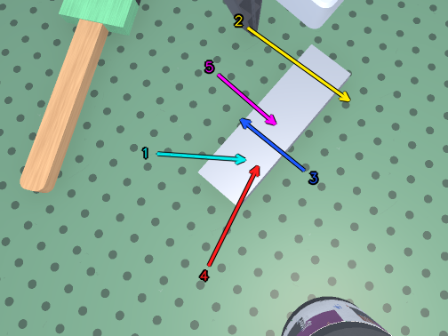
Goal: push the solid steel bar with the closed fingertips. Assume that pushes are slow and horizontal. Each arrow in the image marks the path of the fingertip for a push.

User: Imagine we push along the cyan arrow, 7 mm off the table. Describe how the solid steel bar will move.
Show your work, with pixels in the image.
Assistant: The push goes from (158, 153) to (244, 159).
In the image, it goes mostly right.
The center of mass is at (276, 123).
The push's line passes below the center of mass.
Pushing right, below the center of mass, turns it counterclockwise.
Answer: It slides, and turns counterclockwise by about 20° (seen from above).
